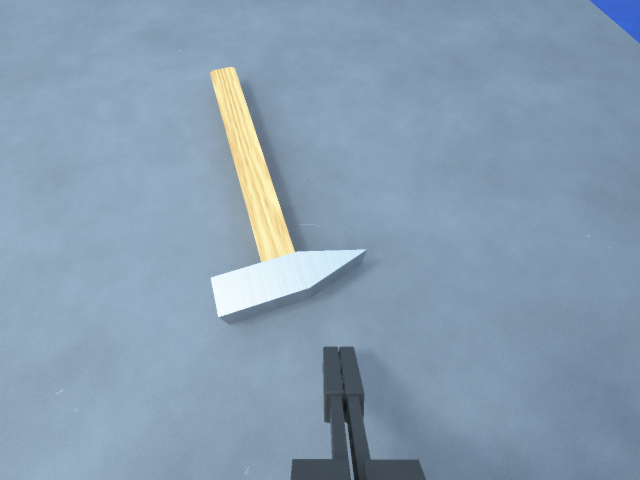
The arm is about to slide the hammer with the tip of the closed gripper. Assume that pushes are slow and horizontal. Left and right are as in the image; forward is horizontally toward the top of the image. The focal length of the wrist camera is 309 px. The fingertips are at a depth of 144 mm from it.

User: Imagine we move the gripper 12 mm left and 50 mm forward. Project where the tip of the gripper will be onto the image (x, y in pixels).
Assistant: [314, 259]

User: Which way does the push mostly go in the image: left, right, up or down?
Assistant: up

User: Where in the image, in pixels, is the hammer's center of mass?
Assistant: [276, 265]

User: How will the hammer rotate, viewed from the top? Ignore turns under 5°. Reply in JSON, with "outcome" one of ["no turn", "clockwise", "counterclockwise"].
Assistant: {"outcome": "counterclockwise"}

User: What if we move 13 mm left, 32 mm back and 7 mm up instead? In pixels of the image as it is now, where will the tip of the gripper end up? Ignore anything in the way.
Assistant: [310, 442]
